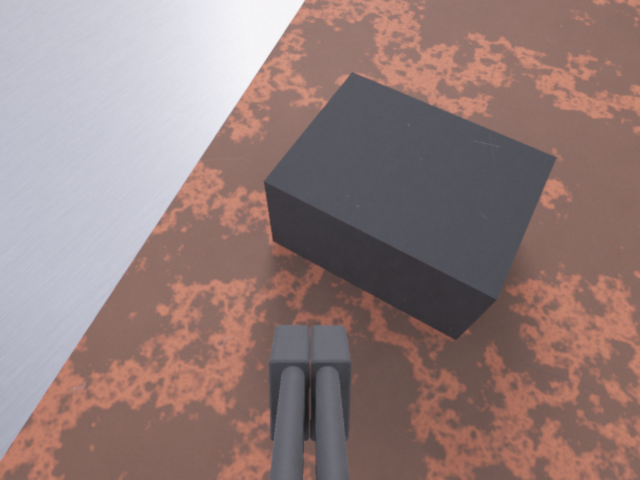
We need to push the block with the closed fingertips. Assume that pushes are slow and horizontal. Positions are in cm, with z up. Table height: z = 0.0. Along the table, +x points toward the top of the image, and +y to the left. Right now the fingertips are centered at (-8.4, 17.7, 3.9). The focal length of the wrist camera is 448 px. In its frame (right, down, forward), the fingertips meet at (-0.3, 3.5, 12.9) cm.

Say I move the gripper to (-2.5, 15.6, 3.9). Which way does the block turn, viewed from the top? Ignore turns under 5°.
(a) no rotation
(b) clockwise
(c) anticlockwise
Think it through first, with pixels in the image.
The push goes from (310, 361) to (372, 194).
In the image, it goes mostly up.
The center of mass is at (402, 202). Projected to the push's height, it's at (411, 176).
The push's line passes left of the center of mass.
Pushing up, left of the center of mass, turns it clockwise.
Answer: b

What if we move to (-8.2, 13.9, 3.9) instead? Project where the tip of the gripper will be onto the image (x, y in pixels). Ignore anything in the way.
(442, 357)

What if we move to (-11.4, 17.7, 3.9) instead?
(309, 479)
